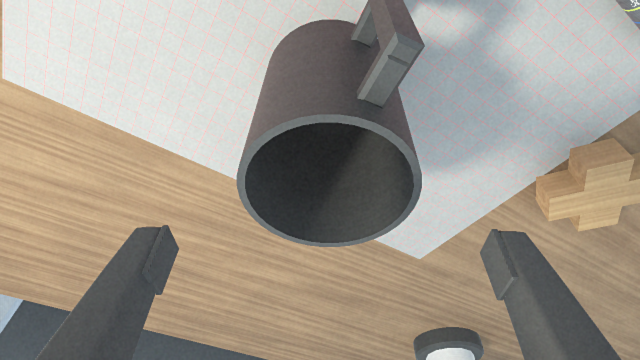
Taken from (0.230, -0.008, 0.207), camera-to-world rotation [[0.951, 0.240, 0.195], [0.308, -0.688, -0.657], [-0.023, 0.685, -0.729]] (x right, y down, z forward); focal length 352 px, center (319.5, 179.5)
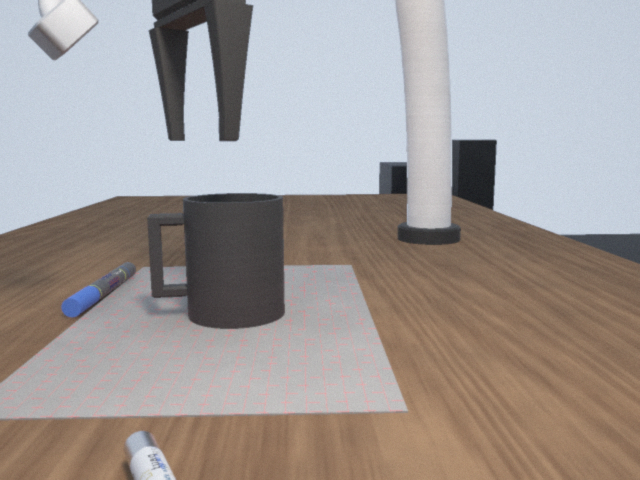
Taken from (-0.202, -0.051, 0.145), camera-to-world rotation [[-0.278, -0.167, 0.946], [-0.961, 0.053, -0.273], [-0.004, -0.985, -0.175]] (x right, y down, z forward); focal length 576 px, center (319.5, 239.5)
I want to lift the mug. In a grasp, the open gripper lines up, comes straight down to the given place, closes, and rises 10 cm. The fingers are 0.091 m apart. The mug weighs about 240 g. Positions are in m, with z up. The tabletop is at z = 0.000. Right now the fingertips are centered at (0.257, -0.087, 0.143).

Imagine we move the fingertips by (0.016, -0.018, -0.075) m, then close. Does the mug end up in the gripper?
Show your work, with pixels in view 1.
Open fingertips: (256, 141) and (441, 142)
Their height above the table: 0.068 m
Way in: a finger hits the mug at (242, 176).
Answer: No.

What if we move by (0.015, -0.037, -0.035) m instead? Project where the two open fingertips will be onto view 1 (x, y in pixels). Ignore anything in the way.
(231, 229) and (436, 232)

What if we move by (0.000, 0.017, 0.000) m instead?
(176, 198) and (525, 201)

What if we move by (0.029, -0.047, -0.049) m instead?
(263, 224) and (446, 226)

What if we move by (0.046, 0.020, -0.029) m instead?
(342, 164) and (611, 165)

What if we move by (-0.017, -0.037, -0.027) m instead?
(150, 227) and (371, 230)

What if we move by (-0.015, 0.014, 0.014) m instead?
(89, 237) and (485, 242)

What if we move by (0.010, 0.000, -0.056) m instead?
(243, 134) and (463, 135)

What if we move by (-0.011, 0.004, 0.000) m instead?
(134, 221) and (458, 224)
